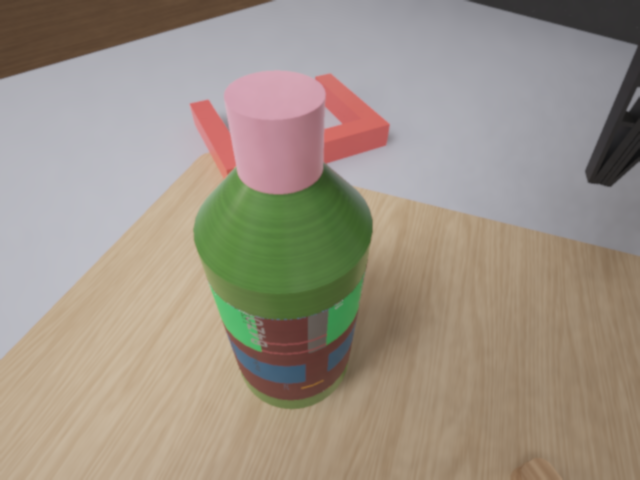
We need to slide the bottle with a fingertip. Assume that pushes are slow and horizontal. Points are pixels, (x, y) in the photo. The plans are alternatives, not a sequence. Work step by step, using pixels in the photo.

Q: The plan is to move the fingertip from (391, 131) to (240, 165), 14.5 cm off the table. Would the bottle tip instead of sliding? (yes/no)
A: Center of mass: (289, 290)
The push is 14.5 cm up, and the edge of the base is 3.4 cm past the center of mass.
Tipping takes table friction over about 0.2, and most tables have more.
Answer: yes

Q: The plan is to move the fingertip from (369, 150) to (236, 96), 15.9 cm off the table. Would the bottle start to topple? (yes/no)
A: Center of mass: (289, 290)
The push is 15.9 cm up, and the edge of the base is 3.3 cm past the center of mass.
Tipping takes table friction over about 0.2, and most tables have more.
Answer: yes
